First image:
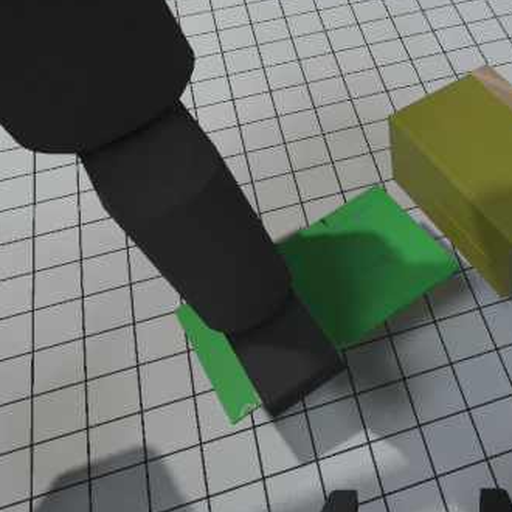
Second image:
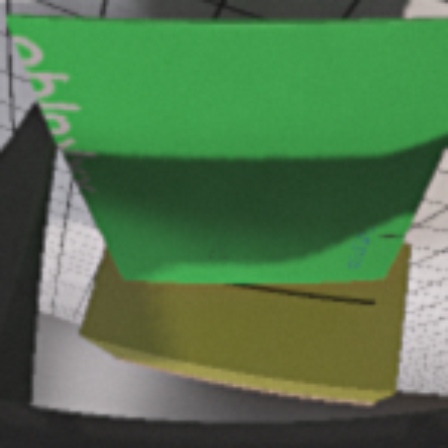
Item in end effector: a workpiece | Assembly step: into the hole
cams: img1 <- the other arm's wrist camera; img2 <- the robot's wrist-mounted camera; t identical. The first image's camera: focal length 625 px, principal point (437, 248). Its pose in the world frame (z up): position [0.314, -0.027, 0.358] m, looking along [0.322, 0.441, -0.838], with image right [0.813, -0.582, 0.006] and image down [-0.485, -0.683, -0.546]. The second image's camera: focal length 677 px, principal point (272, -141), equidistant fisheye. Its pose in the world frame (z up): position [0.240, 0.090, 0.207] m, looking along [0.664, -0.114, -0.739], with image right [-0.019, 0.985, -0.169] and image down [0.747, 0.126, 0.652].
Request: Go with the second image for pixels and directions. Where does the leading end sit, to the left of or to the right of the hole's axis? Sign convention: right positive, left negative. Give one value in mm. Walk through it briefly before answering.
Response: Leading end at (254, 282), hole at (253, 286)
Gap along the axis ≈ 11.7 mm
Pushed straight in, it lands at (255, 293)
Its miss has a component of 2.1 px right
Scale that way ≈ 4.53 px/mm
Offset = 2.1 / 4.53 = 0.5 mm
Answer: 0.5

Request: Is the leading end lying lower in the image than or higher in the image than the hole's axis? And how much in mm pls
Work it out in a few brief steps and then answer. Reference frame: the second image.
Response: Leading end at (254, 282), hole at (253, 286)
Gap along the axis ≈ 11.7 mm
Pushed straight in, it lands at (255, 293)
Its miss has a component of 7.0 px toward the bottom of the picture
Scale that way ≈ 4.17 px/mm
Offset = 7.0 / 4.17 = 1.7 mm
Answer: lower, 1.7 mm

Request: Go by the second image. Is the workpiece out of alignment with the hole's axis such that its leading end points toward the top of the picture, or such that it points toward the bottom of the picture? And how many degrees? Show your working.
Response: Leading end at (254, 282)
50 mm back along its center line: (253, 178)
If it were straight, that would be at (244, 205)
The difference has a component of 27.6 px toward the top of the picture
At about 6.32 px/mm, that's 27.6 / 6.32 = 4.4 mm
Its rear end leans asin(4.4 / 50) = 5° that way, so its leading end points toward the bottom of the picture
Answer: down, 5 degrees

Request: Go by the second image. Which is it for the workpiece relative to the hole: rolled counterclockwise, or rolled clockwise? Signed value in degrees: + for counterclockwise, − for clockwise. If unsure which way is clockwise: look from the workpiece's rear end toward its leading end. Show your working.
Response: Across its leading end, its midline runs from (130, 278) to (377, 277)
Matched to the hole, that would run from (134, 257) to (377, 298)
So it's rolled about 11° counterclockwise
Answer: 11

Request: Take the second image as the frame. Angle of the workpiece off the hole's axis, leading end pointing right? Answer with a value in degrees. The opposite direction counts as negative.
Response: -1
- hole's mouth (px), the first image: (443, 210)
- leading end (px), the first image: (416, 222)
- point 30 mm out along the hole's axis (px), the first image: (375, 251)
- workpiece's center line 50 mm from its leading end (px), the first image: (296, 300)
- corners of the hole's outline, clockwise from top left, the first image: (402, 165), (489, 258), (488, 260), (402, 167)
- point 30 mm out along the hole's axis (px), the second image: (249, 252)
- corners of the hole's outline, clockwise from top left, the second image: (140, 261), (370, 299), (370, 305), (139, 266)
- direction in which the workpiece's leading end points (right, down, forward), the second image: [-0.02, 0.80, 0.59]
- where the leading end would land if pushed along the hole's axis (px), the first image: (442, 206)

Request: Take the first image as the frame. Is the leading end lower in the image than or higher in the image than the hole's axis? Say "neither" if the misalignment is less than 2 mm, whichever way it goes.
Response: neither

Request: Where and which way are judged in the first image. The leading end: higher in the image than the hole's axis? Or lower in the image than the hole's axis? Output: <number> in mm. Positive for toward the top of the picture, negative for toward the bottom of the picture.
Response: 1.4

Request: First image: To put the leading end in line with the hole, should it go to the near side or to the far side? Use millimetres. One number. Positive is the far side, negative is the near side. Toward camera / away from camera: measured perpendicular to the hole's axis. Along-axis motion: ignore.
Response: 1.0
